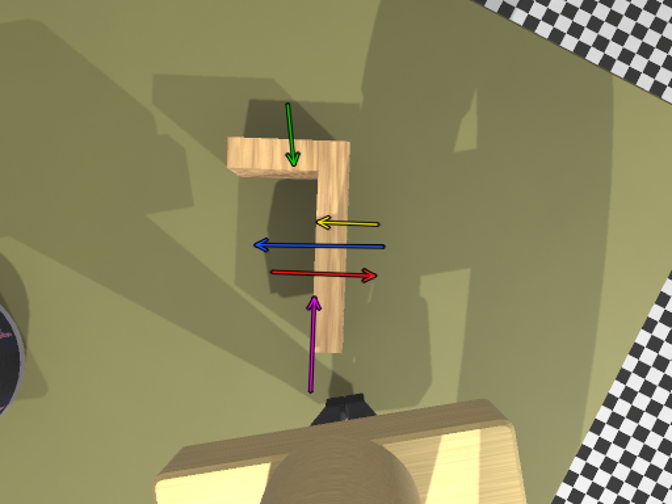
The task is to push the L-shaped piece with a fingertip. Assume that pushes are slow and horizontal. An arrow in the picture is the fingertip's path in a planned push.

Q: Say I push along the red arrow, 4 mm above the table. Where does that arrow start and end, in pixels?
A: From [272, 271] to [374, 275]

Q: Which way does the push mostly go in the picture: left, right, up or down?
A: right

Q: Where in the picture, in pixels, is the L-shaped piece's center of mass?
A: [315, 220]

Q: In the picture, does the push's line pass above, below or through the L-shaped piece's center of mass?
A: Below it

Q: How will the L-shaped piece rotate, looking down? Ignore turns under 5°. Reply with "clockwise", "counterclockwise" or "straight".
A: counterclockwise
